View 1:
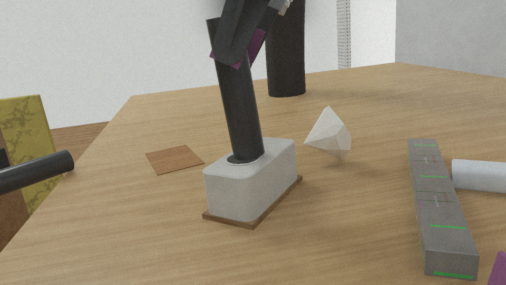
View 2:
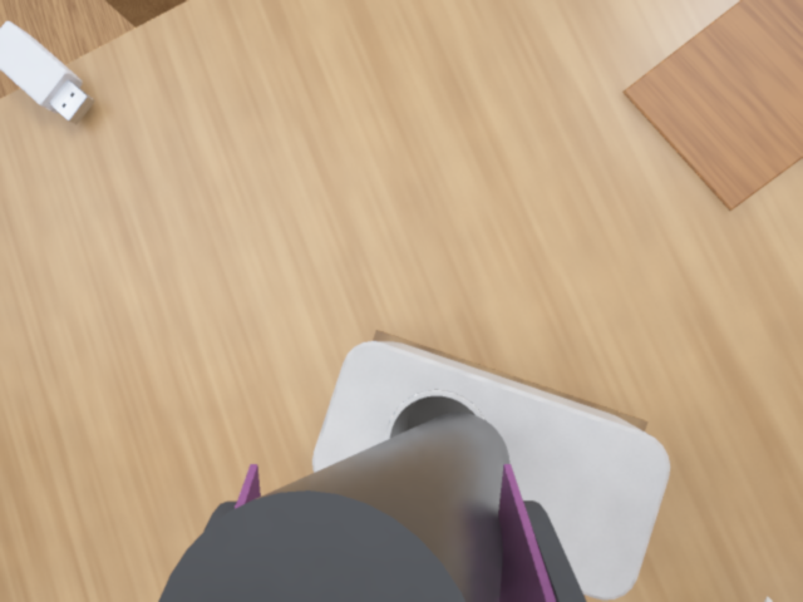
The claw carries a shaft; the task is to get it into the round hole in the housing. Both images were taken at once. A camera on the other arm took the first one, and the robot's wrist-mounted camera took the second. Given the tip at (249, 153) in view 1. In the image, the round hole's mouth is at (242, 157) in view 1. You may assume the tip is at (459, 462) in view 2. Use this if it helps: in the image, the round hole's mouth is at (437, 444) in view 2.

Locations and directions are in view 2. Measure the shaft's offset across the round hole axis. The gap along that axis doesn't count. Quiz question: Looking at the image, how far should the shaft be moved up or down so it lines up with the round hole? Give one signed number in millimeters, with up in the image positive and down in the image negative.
+4 mm

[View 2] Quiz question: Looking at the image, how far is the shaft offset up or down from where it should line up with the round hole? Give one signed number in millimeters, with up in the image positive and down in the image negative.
-4 mm

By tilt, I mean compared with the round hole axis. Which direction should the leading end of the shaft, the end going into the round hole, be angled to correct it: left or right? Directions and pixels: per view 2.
left

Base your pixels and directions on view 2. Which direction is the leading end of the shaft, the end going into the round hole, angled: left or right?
right

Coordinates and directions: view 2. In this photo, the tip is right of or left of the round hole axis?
Right

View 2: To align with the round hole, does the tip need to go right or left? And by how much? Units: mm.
6 mm left

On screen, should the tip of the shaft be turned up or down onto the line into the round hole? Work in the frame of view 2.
up

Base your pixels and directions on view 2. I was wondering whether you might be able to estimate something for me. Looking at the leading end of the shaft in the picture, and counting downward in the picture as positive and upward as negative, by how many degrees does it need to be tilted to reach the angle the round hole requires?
-3.7°
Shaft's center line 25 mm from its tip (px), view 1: (243, 124)
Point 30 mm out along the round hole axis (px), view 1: (238, 121)
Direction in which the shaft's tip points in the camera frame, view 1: [0.17, 0.93, 0.33]
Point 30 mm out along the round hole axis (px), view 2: (422, 470)
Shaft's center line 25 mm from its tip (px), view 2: (447, 479)
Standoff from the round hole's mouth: 1 mm
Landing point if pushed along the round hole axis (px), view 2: (460, 461)
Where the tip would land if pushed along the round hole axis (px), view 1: (249, 155)
